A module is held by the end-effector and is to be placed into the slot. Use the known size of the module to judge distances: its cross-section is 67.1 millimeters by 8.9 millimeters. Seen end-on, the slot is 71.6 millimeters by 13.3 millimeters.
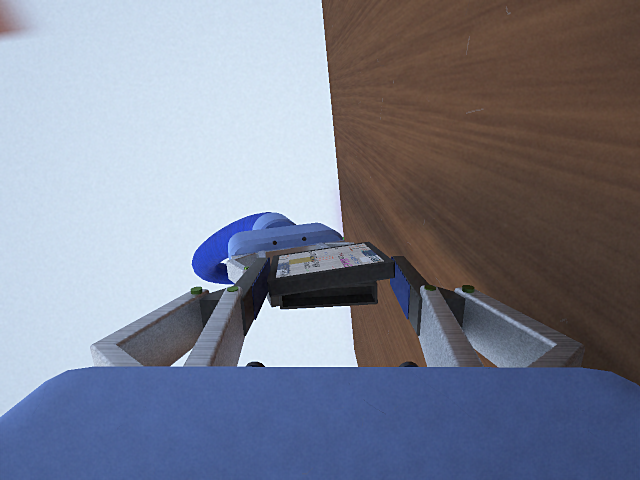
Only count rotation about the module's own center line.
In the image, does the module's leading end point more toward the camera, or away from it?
Away
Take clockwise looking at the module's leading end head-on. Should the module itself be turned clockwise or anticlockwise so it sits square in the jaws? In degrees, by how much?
Anticlockwise, 7°
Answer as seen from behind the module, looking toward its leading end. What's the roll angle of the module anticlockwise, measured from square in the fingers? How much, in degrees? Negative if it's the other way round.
7
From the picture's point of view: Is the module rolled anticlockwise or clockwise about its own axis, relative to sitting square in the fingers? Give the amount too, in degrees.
Anticlockwise, 7°
